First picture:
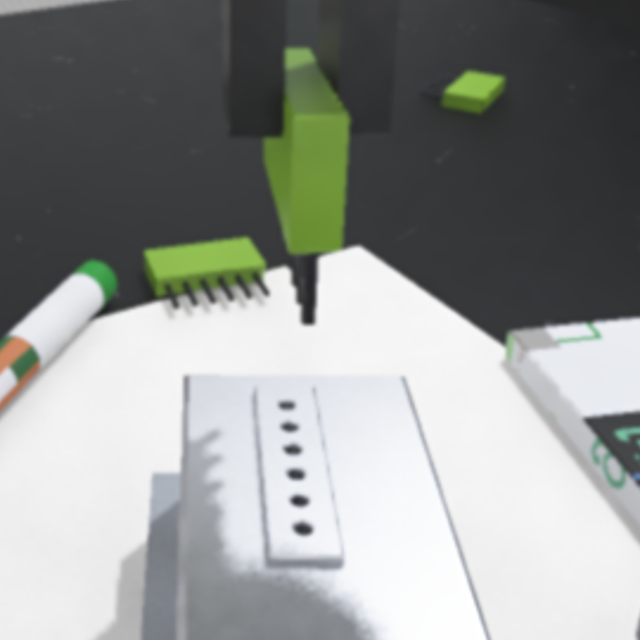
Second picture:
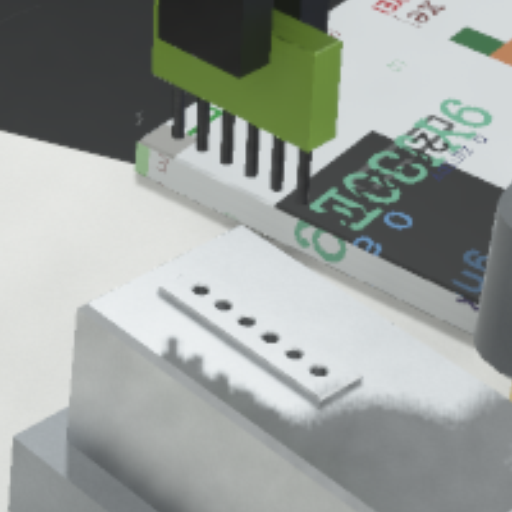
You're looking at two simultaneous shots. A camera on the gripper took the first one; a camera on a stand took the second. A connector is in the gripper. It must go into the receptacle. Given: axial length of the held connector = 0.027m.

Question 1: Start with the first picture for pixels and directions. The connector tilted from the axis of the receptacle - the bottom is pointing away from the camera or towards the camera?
towards
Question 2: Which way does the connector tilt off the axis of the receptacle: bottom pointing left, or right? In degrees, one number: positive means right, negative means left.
1
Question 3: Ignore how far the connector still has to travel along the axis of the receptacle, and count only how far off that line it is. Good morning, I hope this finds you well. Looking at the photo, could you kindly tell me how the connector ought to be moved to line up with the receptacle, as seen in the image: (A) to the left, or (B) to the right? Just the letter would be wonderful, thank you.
B
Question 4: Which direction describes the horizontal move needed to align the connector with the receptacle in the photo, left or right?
Right
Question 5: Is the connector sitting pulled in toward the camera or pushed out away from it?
Pushed out away from the camera, 7.3 mm.
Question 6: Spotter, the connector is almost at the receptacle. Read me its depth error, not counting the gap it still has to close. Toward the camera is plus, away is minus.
-7.3 mm
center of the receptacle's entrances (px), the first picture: (294, 460)
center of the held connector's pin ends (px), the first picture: (295, 275)
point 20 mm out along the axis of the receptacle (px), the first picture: (301, 344)
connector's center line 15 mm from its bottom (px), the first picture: (299, 171)
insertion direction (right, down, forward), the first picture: [0.01, 0.88, 0.47]
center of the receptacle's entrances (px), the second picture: (258, 328)
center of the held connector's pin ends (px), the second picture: (238, 168)
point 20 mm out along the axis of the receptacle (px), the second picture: (271, 222)
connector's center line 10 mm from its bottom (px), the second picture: (241, 111)
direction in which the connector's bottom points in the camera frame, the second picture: [-0.03, 0.89, 0.46]
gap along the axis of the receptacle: 26.1 mm
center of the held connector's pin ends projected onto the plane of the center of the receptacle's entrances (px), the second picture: (222, 306)
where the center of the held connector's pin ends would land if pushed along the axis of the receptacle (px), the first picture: (286, 426)
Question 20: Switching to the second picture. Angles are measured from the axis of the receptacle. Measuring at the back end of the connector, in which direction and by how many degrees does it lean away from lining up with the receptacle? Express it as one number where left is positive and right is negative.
+3°
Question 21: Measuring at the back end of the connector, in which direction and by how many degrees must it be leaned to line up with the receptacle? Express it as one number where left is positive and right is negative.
-3°
